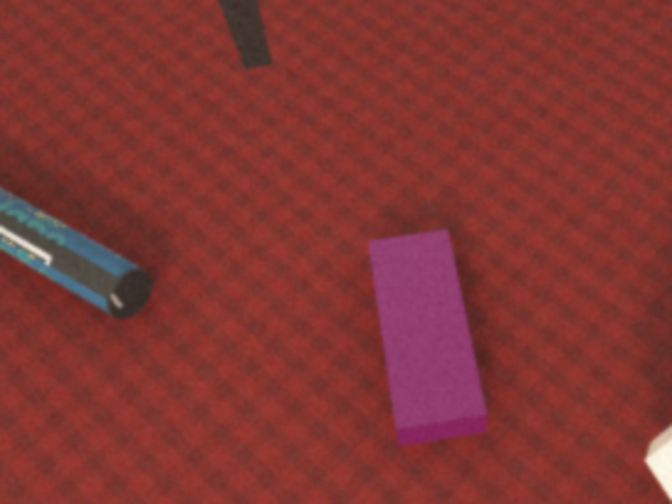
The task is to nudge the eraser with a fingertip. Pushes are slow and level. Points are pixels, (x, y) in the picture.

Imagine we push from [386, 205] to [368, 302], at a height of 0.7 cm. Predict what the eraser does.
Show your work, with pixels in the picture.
In the picture, it goes mostly down.
The center of mass is at [424, 333].
The push's line passes left of the center of mass.
Pushing down, left of the center of mass, turns it counterclockwise.
Answer: It slides, and turns counterclockwise by about 20° (seen from above).
